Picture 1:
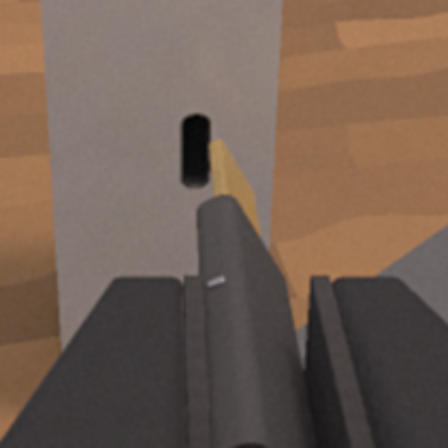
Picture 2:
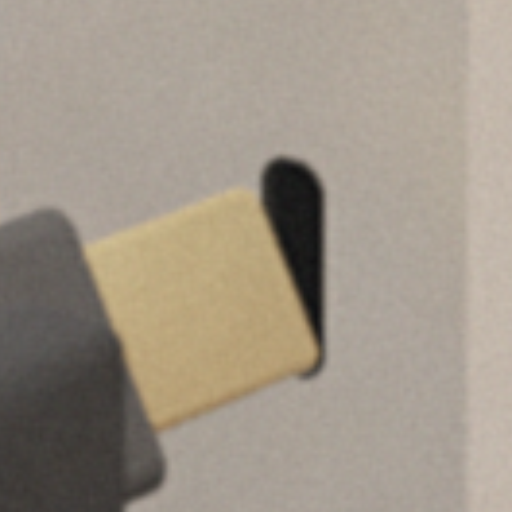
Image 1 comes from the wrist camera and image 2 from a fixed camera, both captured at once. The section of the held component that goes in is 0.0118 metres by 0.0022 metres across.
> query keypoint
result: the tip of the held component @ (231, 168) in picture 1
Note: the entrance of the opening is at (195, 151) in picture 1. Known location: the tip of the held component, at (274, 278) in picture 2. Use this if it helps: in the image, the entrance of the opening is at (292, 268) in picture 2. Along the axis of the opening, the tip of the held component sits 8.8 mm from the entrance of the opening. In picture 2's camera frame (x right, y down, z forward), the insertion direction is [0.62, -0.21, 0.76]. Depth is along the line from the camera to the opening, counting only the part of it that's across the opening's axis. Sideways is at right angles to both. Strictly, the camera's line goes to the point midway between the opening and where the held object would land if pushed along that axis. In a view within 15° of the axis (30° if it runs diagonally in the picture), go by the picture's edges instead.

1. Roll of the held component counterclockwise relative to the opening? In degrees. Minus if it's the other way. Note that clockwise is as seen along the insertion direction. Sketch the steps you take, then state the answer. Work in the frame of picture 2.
Across its tip, its midline runs from (240, 191) to (308, 364)
Matched to the opening, that would run from (275, 190) to (273, 365)
So it's rolled about 28° counterclockwise
Answer: +28

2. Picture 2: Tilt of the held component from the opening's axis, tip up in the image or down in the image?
Down

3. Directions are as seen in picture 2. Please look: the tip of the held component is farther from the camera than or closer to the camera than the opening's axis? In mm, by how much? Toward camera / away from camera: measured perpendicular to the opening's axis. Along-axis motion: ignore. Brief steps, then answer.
Picture 2: tip at (274, 278), opening at (292, 268)
Picture 1: tip at (231, 168), opening at (195, 151)
Let g be the gap along the axis, d the offset away from picture 2's camera, and s the offset downward in picture 2
s ≈ 0.0 mm
In picture 2 it looks 1.3 mm out along the axis: 0.65 g + 0.76 d = 1.3
In picture 1 it looks 5.2 mm across the axis (right is positive): -0.9 d + 0.43 s = 5.2
Solving: g = 8.8 mm, d = -5.8 mm
Answer: Closer, 5.8 mm

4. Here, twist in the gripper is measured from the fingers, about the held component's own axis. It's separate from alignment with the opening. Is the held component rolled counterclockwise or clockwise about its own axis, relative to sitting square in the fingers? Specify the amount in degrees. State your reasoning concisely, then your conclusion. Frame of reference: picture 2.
Across its tip, its midline runs from (240, 191) to (308, 364)
Square in the fingers, that would run from (275, 190) to (273, 365)
So it's rolled about 28° counterclockwise
Answer: Counterclockwise, 28 deg
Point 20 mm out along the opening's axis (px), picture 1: (206, 236)
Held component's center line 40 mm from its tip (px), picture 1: (260, 396)
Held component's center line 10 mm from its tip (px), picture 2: (170, 320)
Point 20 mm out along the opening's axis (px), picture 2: (99, 362)
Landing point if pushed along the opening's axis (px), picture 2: (356, 238)
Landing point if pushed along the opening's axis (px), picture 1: (225, 135)

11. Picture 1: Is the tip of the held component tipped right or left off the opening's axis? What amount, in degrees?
Right, 2 deg

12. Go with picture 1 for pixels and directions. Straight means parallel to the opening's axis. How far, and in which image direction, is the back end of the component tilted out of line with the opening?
2° to the left
